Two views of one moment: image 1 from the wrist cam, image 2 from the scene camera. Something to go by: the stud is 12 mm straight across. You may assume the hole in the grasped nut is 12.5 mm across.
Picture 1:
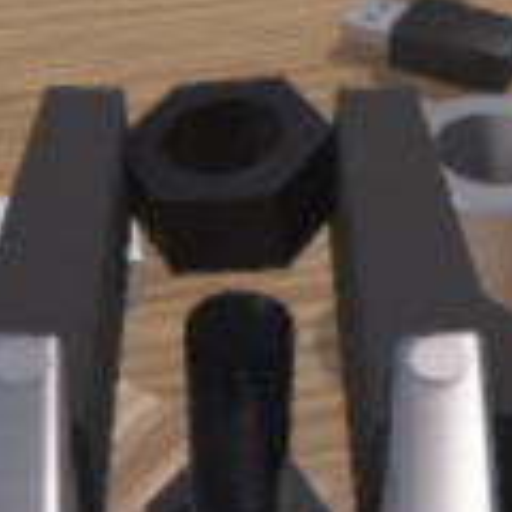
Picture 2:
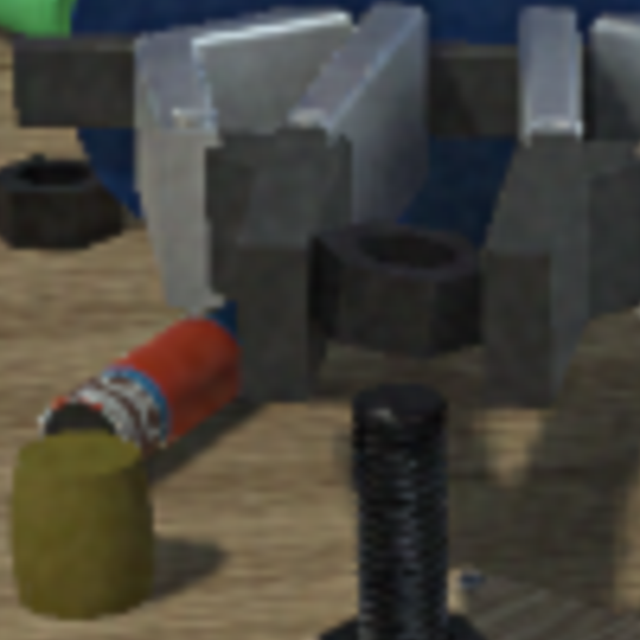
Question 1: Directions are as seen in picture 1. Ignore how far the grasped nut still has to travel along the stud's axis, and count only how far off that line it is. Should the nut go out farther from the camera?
No

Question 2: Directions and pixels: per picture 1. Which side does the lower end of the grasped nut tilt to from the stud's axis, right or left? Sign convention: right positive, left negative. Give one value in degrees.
+8
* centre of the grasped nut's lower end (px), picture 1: (237, 212)
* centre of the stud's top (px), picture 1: (239, 323)
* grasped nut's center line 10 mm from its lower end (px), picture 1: (222, 137)
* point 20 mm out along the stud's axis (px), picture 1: (240, 175)
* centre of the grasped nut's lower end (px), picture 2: (394, 328)
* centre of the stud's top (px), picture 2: (398, 398)
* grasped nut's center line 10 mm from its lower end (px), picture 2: (404, 251)
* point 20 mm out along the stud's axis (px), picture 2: (395, 245)
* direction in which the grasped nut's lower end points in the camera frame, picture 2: [-0.16, 0.92, 0.36]
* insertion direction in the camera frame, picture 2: [-0.01, 0.92, 0.38]
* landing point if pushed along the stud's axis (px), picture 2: (396, 413)
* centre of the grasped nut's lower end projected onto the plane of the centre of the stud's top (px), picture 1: (237, 290)
